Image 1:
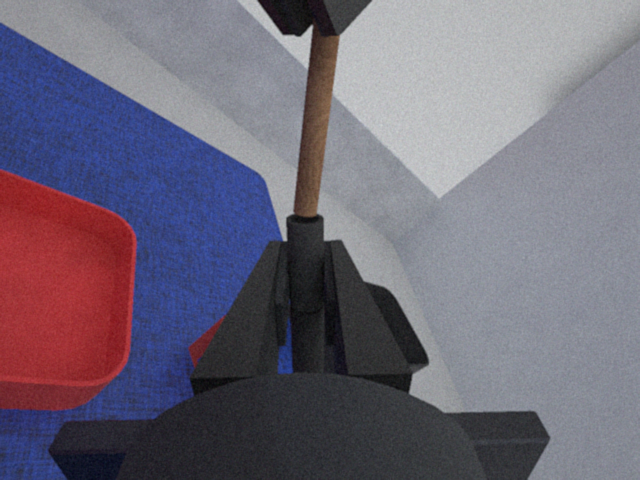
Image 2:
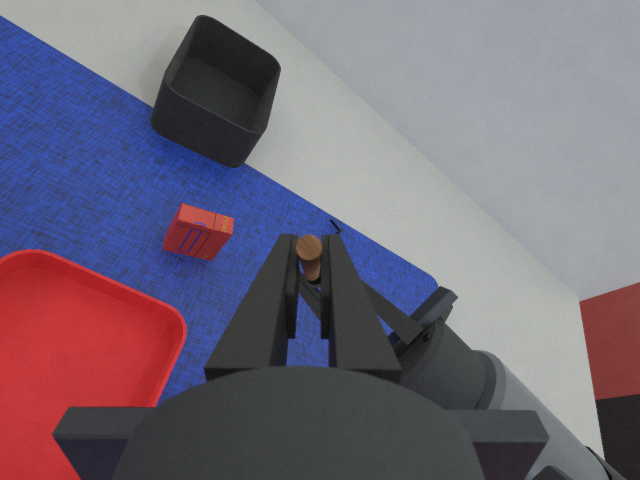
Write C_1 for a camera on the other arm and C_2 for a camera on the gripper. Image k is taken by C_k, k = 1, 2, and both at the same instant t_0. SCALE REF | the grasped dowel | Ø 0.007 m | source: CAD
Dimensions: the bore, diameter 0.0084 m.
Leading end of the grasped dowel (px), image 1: (304, 212)
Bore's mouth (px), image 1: (304, 218)
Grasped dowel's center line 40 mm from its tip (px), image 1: (322, 63)
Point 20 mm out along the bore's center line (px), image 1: (303, 148)
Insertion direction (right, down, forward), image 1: [0.00, 0.91, 0.41]
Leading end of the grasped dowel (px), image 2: (311, 273)
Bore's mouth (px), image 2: (314, 276)
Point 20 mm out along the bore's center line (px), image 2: (311, 277)
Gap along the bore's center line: 0.0011 m
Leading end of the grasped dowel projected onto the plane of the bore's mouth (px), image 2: (311, 273)
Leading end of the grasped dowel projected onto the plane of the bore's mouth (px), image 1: (305, 216)

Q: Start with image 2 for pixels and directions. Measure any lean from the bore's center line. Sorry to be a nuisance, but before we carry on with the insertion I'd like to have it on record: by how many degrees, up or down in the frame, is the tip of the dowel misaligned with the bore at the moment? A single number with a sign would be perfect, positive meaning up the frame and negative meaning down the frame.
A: -6°

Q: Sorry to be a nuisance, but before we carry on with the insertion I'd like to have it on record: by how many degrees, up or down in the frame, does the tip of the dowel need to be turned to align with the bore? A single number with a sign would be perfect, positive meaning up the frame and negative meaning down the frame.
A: +6°

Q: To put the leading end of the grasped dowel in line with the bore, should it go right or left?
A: Right

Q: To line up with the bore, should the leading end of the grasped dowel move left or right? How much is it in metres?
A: Right, 0.0014 m

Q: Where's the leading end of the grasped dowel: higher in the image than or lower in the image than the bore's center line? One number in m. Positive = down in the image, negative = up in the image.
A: -0.0015

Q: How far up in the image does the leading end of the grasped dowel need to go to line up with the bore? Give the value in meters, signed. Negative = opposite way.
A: -0.0015

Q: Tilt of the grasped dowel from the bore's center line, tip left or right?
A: Left

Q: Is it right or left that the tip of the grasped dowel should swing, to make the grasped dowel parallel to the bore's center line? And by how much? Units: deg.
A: Right, 4°

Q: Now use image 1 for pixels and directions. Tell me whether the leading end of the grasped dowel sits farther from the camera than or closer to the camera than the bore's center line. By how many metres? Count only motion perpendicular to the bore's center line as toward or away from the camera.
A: Farther, 0.0021 m

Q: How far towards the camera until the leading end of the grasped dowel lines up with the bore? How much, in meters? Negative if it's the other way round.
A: +0.0021
